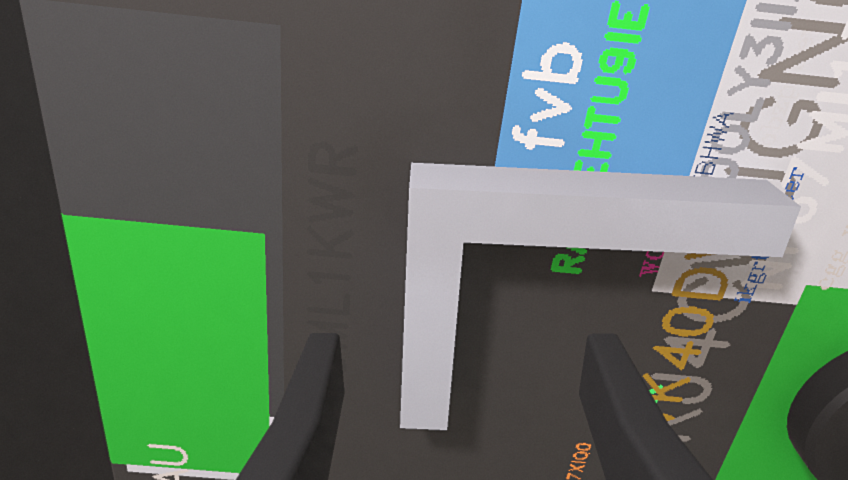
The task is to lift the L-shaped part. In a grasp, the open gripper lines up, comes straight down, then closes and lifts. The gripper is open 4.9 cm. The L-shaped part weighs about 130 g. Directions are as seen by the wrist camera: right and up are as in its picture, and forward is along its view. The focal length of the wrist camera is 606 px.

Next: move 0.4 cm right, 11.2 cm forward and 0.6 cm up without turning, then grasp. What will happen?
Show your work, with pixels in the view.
Open fingertips: [390, 290] and [516, 290]
Their height above the table: 3.3 cm
Way in: clear.
Between the pads: nothing. They close 0.7 cm short of it.
Answer: The fingers miss it, and close on air.

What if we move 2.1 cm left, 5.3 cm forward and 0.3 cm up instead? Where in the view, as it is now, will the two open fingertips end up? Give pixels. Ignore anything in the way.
[294, 318] and [463, 319]

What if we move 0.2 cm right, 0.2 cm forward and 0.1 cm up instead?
[351, 359] and [587, 359]

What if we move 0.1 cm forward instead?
[343, 364] and [580, 364]
